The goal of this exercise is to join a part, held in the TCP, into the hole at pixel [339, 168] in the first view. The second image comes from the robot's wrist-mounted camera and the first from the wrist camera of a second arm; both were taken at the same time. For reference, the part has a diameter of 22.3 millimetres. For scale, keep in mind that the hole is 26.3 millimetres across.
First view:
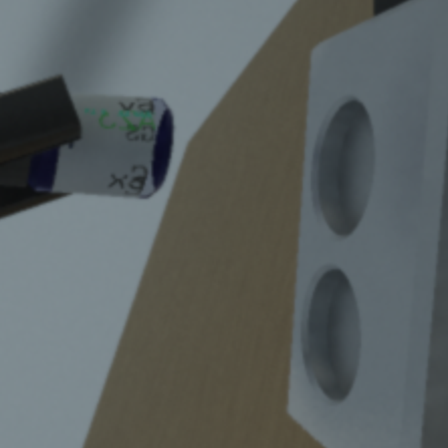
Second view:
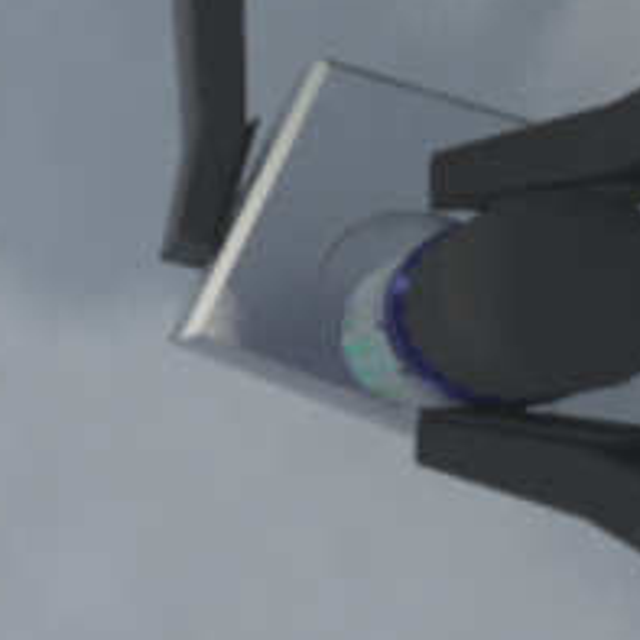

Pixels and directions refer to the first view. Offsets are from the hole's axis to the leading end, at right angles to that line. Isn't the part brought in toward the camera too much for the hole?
No
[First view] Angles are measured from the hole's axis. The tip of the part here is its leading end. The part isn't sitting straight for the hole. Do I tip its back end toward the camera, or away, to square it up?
Away
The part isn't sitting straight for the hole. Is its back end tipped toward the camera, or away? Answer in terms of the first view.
Toward
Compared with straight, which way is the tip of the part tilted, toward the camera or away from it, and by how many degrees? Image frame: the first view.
Away from the camera, 3°
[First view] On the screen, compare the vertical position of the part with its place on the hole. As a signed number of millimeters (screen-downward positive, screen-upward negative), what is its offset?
-4.2 mm
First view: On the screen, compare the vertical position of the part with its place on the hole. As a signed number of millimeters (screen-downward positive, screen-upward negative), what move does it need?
+4.2 mm
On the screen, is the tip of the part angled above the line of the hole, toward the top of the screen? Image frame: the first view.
No
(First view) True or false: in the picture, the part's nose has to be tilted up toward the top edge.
True
